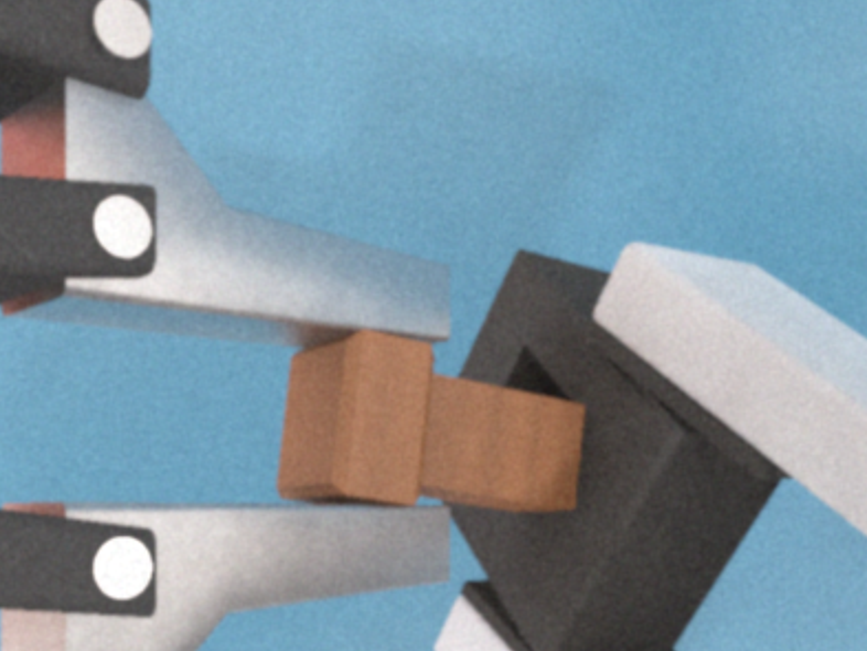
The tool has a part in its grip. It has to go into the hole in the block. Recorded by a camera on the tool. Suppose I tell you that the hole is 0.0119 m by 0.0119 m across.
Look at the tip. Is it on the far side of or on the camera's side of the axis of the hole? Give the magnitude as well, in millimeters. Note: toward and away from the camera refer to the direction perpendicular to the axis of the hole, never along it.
7.0 mm to the camera's side
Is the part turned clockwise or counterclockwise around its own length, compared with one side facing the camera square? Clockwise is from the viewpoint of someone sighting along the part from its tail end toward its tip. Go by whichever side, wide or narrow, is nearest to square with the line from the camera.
counterclockwise
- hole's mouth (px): [524, 417]
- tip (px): [552, 460]
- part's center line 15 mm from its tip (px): [428, 438]
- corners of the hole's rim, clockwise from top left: [524, 343], [572, 401], [523, 493], [481, 432]
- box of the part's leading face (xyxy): [521, 410, 584, 508]
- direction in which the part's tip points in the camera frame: [0.86, 0.13, 0.49]
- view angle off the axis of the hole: 55.5 degrees
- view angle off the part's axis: 56.1 degrees
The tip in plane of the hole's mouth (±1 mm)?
yes
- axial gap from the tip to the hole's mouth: 0.4 mm
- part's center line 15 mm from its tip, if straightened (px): [430, 441]
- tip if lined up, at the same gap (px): [521, 417]
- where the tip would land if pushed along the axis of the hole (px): [555, 461]
